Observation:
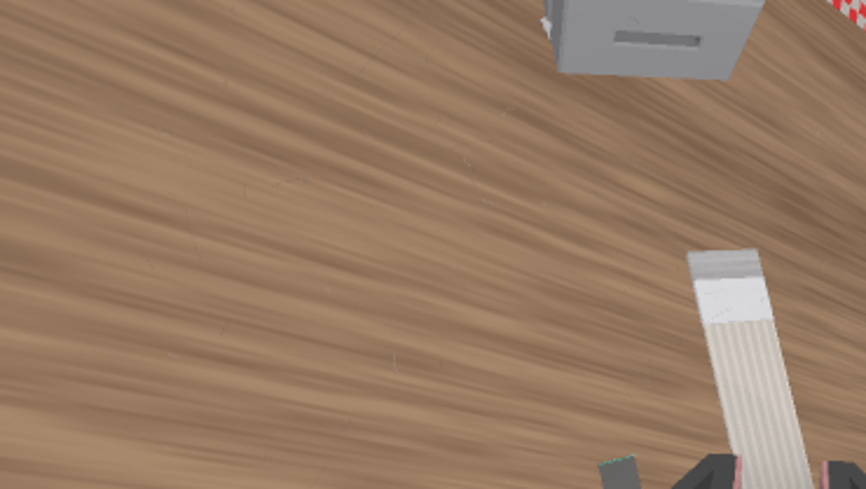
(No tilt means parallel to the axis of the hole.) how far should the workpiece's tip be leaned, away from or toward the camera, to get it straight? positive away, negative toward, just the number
-9.0°
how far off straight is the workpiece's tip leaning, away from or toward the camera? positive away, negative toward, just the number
+9.0°
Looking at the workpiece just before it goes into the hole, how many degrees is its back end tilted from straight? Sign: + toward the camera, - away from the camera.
+9.0°
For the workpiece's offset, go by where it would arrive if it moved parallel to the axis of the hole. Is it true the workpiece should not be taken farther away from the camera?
Yes
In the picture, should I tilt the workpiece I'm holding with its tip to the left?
No
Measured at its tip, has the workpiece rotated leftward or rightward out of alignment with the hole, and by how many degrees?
Leftward, 1.5°
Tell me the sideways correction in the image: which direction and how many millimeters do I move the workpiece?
Left, 2.5 mm
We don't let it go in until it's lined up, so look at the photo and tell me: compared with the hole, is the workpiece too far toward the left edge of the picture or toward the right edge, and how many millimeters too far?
Toward the right edge, 2.5 mm
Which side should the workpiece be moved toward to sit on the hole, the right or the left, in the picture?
left
